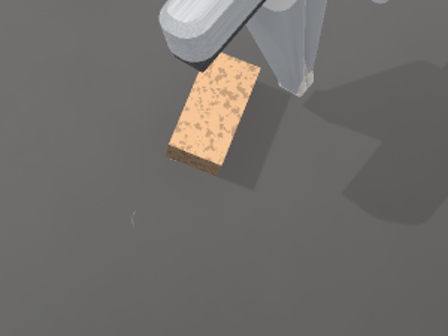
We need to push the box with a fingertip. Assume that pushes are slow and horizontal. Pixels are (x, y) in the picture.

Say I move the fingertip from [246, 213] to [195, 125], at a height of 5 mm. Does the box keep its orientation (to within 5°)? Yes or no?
No
